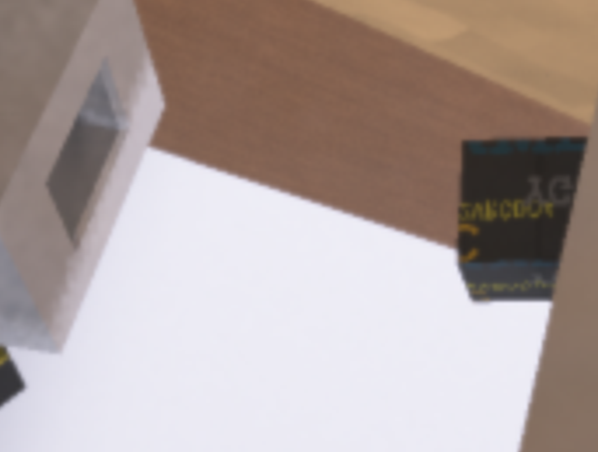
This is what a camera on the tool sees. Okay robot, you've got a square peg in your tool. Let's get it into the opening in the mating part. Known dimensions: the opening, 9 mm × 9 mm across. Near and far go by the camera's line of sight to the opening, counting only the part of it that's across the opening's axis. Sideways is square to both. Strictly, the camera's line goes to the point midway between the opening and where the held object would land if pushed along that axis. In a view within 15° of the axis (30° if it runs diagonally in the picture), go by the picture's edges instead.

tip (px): (467,221)
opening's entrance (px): (90,153)
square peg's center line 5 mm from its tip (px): (536,219)
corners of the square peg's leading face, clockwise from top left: (462,140), (476,185), (471,302), (455,263)
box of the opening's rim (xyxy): [50, 65, 126, 243]
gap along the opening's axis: 28 mm
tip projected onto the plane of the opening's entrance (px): (94,164)
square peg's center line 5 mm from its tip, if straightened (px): (535,232)
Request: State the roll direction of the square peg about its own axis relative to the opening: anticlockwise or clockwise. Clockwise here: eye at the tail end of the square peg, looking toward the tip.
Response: anticlockwise
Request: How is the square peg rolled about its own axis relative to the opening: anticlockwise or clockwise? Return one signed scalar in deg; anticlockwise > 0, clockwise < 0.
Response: 7.4
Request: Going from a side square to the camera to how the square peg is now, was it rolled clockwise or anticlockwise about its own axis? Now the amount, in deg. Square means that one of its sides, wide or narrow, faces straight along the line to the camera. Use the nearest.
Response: 19.7° clockwise
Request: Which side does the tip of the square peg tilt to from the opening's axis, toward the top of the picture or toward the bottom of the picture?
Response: down
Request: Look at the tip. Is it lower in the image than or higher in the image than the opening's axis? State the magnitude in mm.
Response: 1 mm lower
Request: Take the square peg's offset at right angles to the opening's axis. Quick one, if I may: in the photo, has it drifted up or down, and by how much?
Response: Down, 1 mm
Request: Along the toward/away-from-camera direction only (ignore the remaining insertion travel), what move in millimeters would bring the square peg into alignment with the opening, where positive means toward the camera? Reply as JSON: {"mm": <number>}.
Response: {"mm": 1}
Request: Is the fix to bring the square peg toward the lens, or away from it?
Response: Toward the lens, 1 mm.
